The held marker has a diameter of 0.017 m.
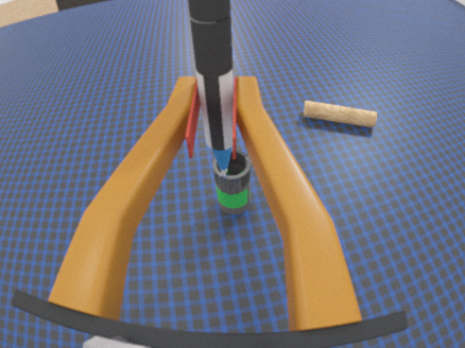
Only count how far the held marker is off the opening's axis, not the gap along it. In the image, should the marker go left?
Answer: No

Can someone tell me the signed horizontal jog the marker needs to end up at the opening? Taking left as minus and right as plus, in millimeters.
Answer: +6 mm

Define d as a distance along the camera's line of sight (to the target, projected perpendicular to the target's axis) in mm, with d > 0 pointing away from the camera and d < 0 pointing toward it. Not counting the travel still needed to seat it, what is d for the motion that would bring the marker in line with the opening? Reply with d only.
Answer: 16

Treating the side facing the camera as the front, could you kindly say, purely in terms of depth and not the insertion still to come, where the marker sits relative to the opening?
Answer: In front of it

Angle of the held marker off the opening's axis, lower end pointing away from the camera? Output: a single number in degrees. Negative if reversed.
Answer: 0

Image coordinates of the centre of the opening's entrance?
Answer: (231, 163)

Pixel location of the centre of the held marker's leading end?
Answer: (224, 175)

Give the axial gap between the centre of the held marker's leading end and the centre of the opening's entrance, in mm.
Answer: 8

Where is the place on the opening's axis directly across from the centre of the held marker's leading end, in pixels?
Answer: (231, 155)

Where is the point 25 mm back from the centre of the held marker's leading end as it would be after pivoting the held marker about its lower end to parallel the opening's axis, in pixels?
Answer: (221, 150)

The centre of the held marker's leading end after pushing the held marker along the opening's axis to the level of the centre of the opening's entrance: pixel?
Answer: (225, 182)
